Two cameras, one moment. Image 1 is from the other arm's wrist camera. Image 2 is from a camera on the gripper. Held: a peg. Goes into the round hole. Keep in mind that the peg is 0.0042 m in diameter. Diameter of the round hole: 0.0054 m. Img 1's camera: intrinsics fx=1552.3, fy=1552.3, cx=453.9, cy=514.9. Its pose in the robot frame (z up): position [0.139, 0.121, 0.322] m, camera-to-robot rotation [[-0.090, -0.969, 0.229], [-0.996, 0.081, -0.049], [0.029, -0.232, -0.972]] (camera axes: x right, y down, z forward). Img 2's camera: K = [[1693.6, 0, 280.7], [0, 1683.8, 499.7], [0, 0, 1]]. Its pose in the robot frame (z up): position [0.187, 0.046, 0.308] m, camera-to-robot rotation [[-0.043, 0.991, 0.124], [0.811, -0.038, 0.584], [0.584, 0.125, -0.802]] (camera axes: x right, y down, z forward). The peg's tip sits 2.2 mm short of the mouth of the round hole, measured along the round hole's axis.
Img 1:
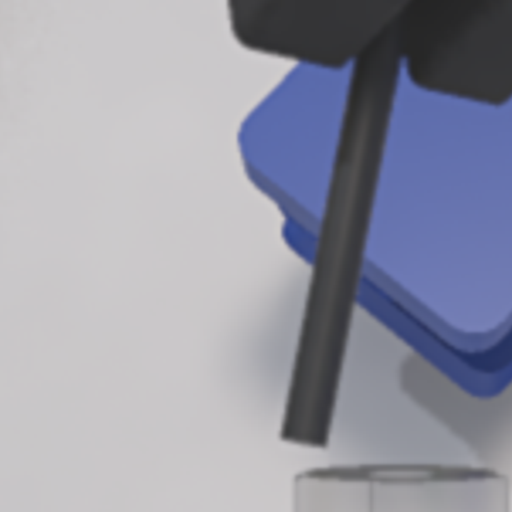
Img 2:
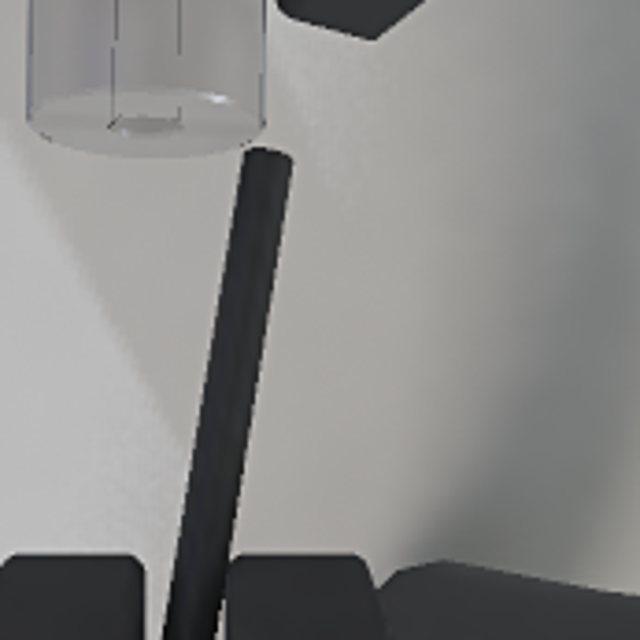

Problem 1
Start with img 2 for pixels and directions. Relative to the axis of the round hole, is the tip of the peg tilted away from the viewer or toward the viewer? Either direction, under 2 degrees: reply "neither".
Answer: Away
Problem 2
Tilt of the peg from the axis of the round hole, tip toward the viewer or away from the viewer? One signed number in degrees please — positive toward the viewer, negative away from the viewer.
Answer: -6
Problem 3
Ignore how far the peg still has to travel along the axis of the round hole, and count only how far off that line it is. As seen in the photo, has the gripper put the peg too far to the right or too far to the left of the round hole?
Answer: It has put it too far to the right.
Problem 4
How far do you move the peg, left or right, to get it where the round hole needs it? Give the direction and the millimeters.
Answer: 9.9 mm left
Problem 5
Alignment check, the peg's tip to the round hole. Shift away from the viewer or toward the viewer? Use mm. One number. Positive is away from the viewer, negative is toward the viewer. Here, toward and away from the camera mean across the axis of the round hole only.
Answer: -0.4
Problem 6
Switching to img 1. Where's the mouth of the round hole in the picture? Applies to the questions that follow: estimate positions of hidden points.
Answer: (401, 474)
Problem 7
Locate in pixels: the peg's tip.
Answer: (302, 443)
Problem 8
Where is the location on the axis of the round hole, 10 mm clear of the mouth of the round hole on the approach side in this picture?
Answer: (401, 363)
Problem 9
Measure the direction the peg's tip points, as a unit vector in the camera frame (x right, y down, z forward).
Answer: [-0.19, 0.98, -0.05]
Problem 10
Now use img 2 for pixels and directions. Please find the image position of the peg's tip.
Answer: (268, 158)
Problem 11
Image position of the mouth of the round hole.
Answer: (146, 127)
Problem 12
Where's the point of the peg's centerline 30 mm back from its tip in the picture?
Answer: (209, 514)
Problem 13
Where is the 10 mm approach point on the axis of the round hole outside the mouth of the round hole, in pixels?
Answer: (144, 249)
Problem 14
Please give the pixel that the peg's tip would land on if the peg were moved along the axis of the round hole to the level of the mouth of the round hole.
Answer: (268, 131)
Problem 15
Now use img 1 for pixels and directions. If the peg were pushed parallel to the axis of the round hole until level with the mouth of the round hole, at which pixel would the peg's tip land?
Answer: (302, 468)
